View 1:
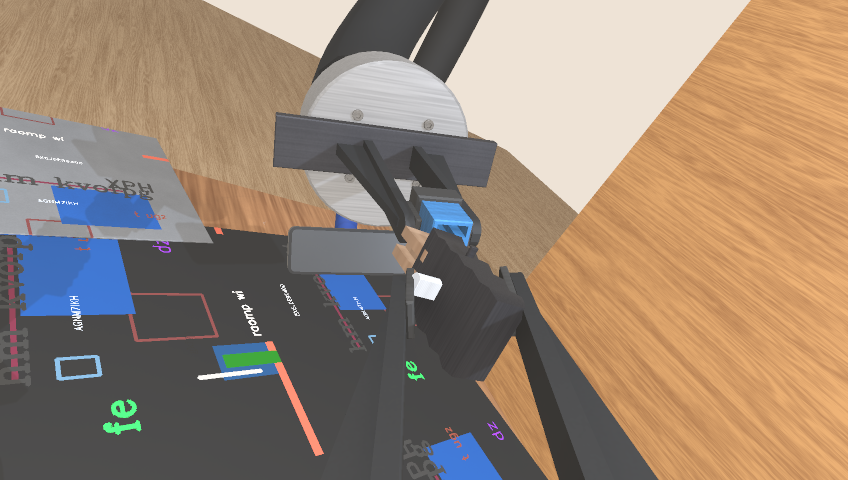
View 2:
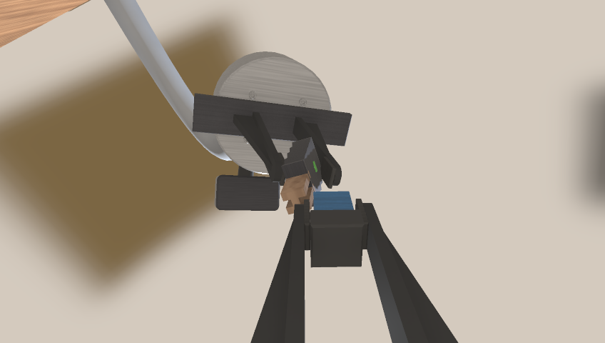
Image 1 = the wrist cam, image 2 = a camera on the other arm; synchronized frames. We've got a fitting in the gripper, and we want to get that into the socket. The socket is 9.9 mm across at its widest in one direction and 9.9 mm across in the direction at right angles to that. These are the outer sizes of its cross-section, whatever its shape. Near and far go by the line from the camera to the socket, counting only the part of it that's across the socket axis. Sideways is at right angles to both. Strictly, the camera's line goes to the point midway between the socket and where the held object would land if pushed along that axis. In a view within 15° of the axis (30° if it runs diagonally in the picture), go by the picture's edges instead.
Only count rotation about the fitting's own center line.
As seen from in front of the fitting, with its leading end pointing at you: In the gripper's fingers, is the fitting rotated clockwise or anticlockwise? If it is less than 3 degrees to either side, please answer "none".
Anticlockwise

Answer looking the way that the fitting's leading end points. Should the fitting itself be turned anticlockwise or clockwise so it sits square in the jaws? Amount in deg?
Anticlockwise, 29 degrees
